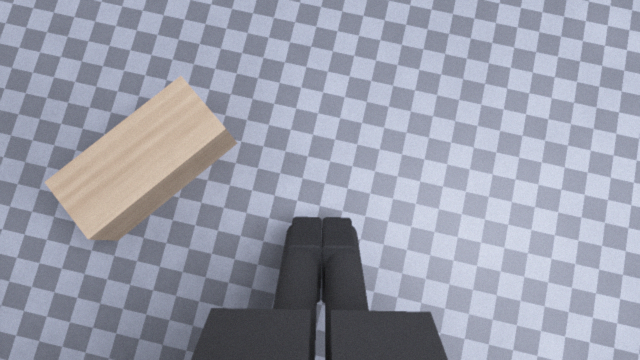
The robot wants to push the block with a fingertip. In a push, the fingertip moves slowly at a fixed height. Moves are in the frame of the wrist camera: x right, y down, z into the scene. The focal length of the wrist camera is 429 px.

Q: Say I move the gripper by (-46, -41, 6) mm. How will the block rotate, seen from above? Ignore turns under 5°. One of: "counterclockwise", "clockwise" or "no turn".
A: counterclockwise
